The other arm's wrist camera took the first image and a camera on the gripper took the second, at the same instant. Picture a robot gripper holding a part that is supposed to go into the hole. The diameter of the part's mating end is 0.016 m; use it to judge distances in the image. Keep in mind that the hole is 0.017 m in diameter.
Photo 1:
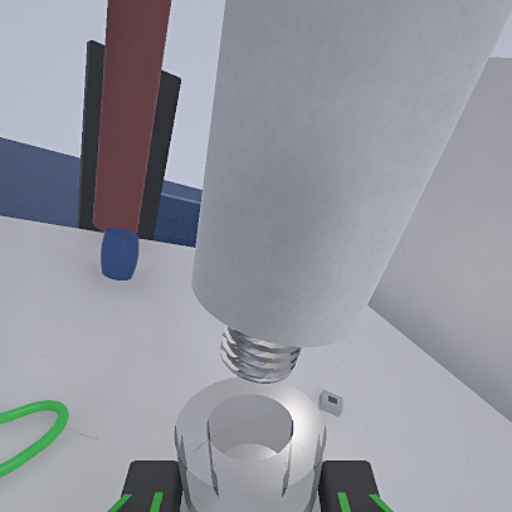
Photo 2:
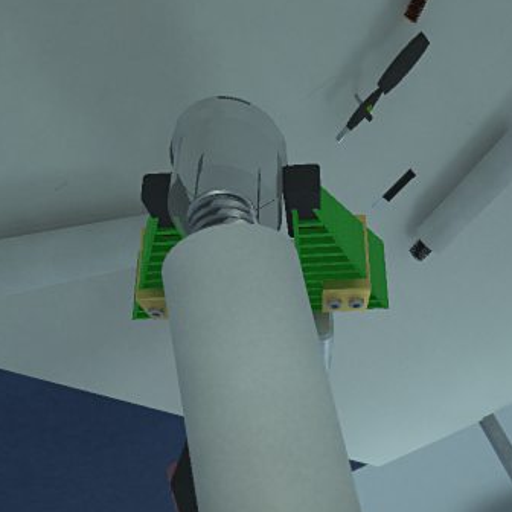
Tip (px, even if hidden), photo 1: [257, 356]
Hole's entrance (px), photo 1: [250, 423]
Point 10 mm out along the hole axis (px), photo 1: [250, 384]
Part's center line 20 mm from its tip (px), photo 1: [282, 270]
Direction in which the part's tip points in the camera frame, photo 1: [-0.20, 0.76, 0.61]
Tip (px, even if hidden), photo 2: [220, 213]
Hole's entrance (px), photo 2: [226, 216]
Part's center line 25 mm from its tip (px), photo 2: [239, 307]
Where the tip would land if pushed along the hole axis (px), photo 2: [223, 184]
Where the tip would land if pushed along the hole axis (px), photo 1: [256, 391]
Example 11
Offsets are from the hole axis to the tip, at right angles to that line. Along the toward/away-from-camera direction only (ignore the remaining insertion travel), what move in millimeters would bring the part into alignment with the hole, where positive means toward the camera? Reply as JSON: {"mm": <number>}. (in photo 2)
{"mm": -9}
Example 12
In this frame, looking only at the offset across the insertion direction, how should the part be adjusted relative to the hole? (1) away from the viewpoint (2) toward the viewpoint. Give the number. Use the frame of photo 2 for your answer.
1
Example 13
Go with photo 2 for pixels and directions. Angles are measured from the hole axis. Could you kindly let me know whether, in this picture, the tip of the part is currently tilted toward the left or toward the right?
The tip is tilted toward the left.
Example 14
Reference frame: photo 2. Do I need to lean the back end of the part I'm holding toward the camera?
Yes.
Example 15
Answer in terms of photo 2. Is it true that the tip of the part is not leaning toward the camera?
No
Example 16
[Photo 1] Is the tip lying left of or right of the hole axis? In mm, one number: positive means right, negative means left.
1
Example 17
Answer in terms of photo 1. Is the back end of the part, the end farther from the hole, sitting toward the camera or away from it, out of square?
Toward the camera
